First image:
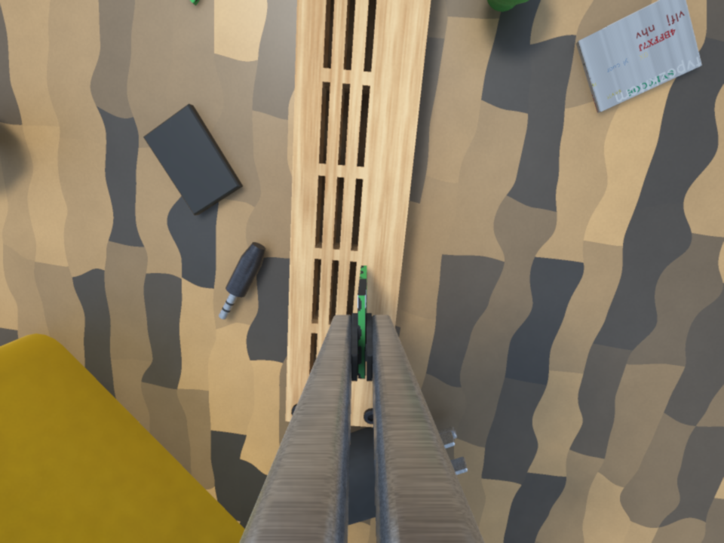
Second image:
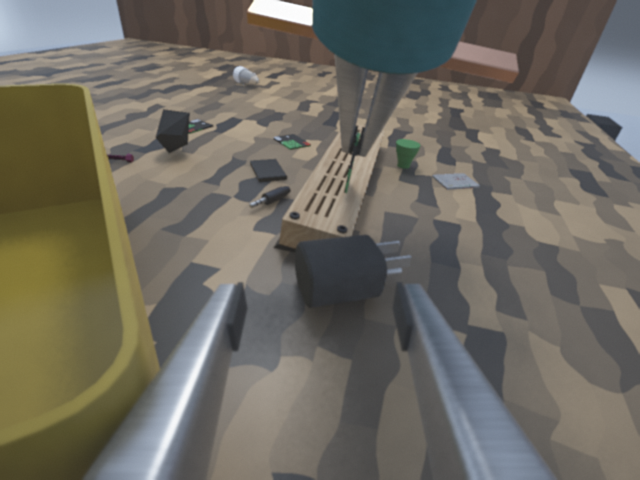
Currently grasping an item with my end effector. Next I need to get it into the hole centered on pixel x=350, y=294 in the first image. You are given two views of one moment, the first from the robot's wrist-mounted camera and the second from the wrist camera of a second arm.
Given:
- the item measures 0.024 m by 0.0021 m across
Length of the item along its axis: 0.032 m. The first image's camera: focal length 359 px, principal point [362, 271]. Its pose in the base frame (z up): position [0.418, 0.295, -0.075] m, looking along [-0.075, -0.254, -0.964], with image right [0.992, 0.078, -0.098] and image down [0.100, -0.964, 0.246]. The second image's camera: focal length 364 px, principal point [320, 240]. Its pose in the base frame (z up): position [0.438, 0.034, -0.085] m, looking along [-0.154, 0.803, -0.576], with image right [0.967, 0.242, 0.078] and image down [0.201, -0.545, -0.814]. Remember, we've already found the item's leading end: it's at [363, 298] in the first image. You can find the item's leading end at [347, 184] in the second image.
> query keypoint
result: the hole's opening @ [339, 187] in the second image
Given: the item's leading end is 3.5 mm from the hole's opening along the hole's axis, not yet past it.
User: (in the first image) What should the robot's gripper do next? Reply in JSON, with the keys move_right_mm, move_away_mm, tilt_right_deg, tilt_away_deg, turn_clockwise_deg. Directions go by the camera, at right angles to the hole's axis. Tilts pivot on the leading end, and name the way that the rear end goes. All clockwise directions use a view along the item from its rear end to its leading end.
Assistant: {"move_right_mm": -4.6, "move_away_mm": -0.2, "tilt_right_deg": 1, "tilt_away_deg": 0, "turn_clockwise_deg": 4}

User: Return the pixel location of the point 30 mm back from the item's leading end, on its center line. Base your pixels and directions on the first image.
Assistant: [361, 335]

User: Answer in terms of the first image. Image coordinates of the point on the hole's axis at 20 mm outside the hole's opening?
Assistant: [349, 315]

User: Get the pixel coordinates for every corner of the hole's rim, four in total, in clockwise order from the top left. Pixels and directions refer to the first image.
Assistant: [349, 261], [356, 261], [351, 326], [345, 325]

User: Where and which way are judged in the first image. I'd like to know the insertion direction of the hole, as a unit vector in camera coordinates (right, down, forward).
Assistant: [0.00, -0.25, 0.97]

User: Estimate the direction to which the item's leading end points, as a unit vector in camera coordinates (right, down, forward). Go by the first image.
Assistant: [0.02, -0.25, 0.97]

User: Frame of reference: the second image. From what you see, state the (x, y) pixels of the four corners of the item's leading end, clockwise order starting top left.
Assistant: [347, 176], [350, 177], [346, 193], [343, 192]

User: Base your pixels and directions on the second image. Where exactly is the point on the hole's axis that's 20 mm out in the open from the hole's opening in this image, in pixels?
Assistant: [345, 160]

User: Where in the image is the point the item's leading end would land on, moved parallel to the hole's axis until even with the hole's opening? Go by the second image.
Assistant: [346, 189]

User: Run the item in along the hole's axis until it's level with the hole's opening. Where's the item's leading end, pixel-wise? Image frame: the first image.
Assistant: [363, 295]
